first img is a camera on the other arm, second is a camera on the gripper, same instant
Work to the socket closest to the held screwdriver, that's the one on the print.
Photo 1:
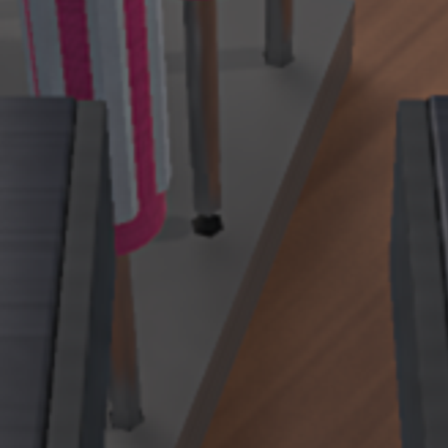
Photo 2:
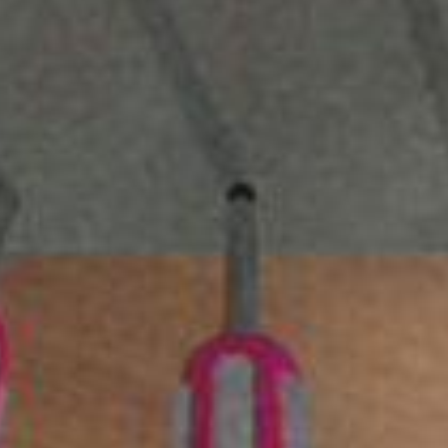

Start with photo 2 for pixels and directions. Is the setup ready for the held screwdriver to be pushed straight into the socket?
Yes. It's lined up and straight, so slide it straight in.
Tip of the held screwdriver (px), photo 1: [206, 206]
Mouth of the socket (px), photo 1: [207, 224]
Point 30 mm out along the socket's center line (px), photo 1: [202, 86]
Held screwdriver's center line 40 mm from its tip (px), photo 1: [200, 12]
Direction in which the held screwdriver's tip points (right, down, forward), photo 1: [0.00, 0.64, 0.77]
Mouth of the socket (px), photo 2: [240, 198]
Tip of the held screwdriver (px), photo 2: [240, 210]
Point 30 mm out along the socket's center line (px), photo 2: [241, 291]
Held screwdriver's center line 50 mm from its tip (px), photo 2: [240, 389]
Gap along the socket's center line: 4 mm
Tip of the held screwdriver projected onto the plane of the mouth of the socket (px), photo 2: [240, 198]
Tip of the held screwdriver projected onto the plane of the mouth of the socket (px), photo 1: [207, 224]
